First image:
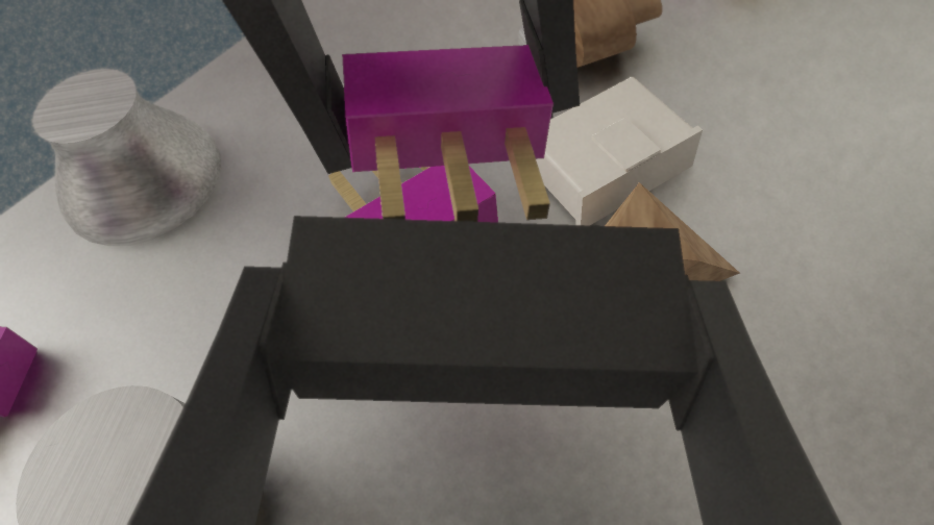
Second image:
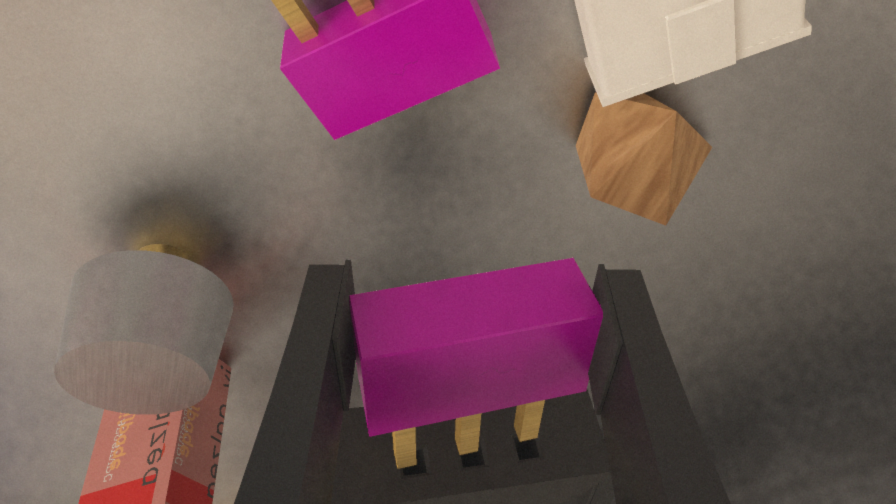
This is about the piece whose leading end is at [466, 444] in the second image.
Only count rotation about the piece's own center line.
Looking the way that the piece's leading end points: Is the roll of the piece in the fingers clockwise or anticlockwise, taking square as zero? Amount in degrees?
anticlockwise, 14.6 degrees

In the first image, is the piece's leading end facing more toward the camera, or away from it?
toward

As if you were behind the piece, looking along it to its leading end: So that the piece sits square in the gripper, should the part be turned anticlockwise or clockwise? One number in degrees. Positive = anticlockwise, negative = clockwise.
-14.6

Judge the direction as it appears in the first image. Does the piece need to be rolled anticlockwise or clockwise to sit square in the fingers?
anticlockwise

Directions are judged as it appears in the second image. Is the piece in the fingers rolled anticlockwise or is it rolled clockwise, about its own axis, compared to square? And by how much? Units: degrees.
anticlockwise, 14.6 degrees
